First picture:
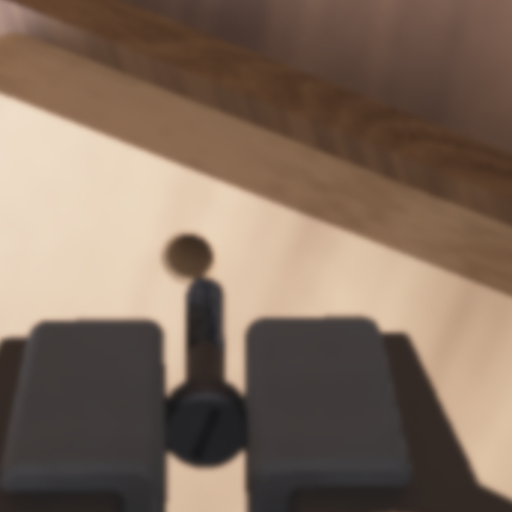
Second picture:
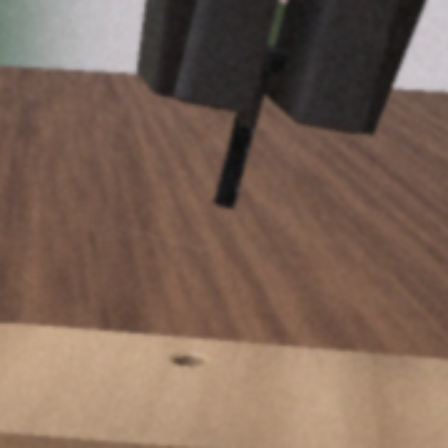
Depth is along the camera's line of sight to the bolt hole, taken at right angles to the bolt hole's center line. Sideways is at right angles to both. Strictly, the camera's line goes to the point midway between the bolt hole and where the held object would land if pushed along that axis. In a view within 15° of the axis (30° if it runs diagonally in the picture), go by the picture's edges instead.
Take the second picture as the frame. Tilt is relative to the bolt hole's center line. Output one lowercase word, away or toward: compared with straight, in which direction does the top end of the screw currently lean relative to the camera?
toward

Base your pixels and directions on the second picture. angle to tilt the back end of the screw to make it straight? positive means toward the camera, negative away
-3°

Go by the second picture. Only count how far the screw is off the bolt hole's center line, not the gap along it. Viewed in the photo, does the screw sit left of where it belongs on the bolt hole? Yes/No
No

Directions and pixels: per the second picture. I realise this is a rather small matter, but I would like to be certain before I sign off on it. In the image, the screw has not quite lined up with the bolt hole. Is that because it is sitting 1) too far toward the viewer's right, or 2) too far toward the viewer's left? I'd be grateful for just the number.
1

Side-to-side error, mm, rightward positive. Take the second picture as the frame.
2.9 mm

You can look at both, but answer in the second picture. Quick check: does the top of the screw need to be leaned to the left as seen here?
Yes.

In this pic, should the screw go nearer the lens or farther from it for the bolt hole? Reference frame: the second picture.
Nearer

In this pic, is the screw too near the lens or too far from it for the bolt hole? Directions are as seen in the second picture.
Too far
